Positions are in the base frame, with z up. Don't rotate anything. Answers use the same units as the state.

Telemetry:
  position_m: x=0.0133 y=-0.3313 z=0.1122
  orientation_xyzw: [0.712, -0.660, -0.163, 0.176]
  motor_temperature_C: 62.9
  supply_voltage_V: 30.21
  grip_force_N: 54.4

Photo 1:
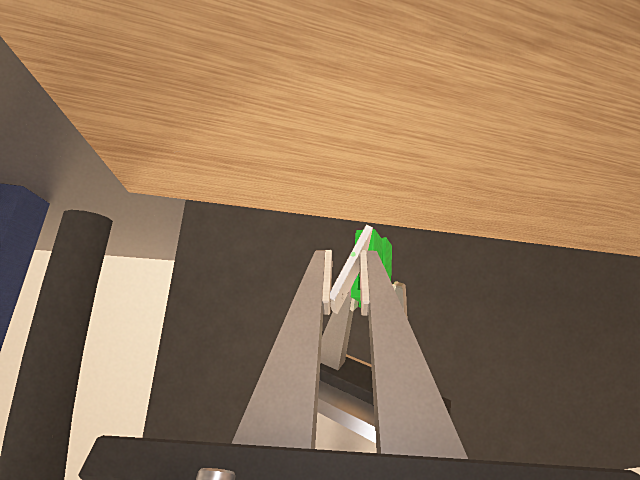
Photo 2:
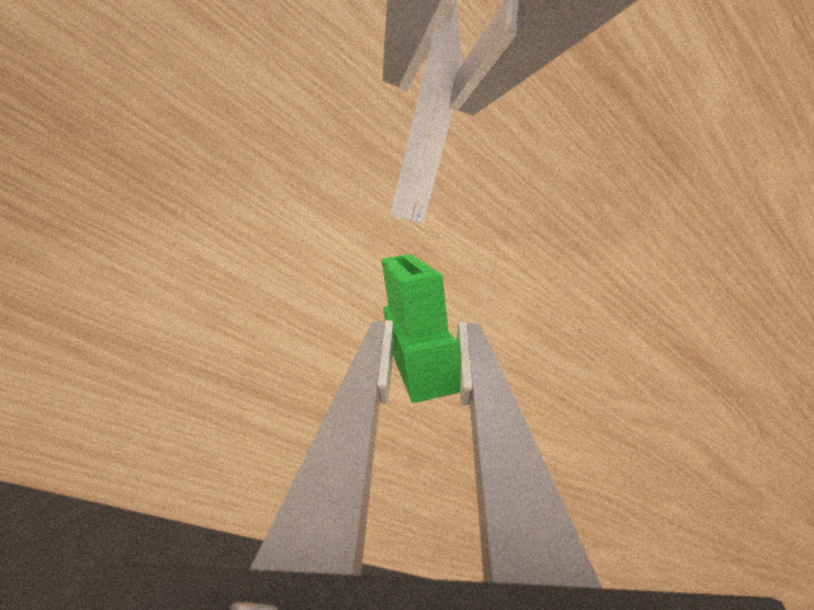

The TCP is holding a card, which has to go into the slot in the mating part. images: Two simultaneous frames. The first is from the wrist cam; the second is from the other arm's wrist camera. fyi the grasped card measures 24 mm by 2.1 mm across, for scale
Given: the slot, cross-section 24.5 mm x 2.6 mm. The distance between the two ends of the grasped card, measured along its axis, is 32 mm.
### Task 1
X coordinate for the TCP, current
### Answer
0.0133
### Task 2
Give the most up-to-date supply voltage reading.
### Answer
30.21 V
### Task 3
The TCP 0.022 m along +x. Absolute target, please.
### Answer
x=0.0353 y=-0.3313 z=0.1122
